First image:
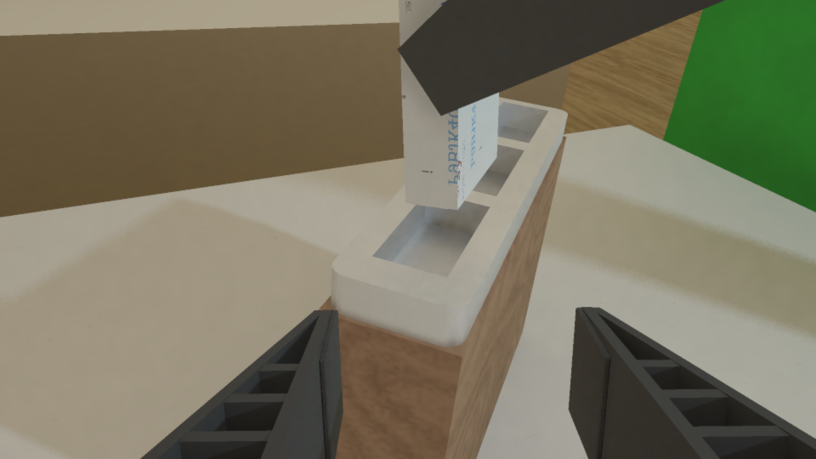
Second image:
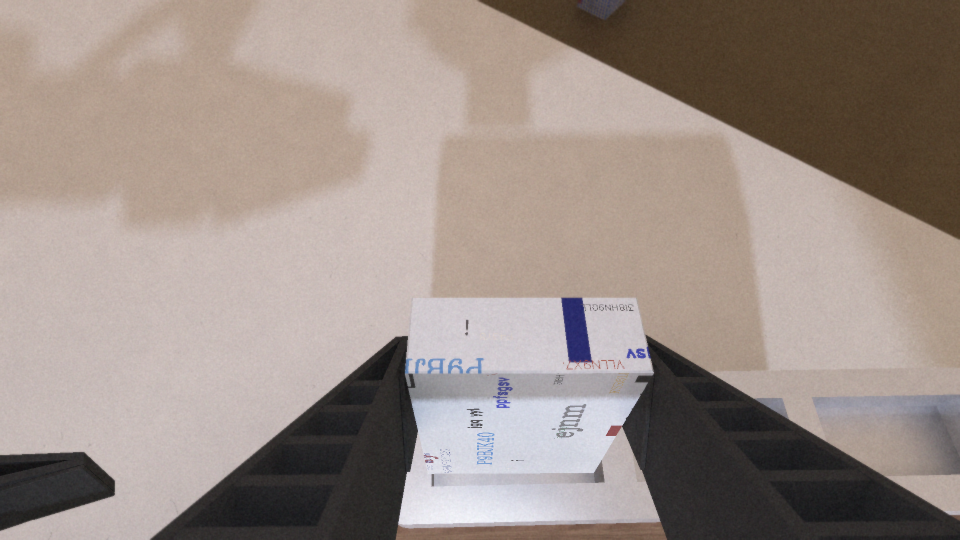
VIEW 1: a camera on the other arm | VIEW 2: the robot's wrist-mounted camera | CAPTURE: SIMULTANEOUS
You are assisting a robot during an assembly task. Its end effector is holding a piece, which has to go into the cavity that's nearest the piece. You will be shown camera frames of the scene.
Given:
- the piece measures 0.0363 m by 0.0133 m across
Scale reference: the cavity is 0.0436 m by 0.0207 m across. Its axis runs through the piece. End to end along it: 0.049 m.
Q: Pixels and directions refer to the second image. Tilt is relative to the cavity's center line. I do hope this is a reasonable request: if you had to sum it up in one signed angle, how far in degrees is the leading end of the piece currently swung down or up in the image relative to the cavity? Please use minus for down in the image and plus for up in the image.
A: -7.2°
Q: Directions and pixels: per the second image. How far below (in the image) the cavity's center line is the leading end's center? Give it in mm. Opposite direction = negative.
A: 4
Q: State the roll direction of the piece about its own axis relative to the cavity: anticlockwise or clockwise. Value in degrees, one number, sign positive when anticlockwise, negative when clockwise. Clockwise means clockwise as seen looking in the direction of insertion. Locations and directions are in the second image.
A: -1.0
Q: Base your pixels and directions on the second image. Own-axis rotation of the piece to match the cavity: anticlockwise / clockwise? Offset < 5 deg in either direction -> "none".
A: none
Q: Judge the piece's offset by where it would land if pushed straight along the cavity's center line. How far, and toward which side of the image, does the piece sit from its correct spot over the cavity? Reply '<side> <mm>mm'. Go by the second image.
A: left 3mm
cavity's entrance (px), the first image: (436, 229)
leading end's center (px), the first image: (454, 179)
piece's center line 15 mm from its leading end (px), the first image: (454, 124)
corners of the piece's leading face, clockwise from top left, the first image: (452, 153), (496, 158), (457, 211), (405, 203)
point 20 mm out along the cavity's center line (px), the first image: (444, 165)
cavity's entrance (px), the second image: (516, 442)
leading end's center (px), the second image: (509, 443)
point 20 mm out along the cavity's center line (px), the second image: (522, 422)
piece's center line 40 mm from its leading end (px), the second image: (522, 360)
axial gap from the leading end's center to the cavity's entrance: 18 mm
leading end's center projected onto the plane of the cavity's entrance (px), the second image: (505, 458)
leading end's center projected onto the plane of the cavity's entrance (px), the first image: (446, 237)
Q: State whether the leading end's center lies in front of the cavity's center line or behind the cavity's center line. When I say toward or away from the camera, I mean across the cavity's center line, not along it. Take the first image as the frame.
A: in front
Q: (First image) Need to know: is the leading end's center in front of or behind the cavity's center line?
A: in front
